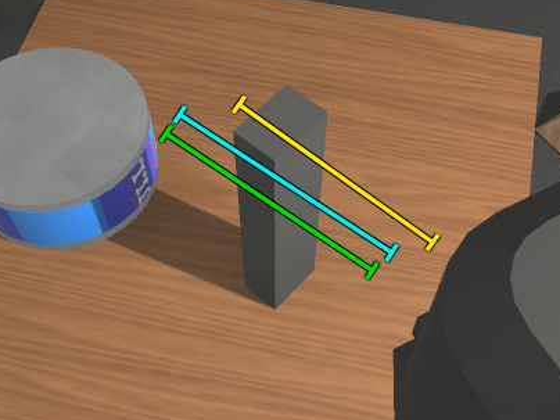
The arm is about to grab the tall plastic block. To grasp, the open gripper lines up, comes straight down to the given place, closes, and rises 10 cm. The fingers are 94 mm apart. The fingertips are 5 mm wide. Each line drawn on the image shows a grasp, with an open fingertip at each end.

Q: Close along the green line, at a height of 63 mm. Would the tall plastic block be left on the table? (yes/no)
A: no
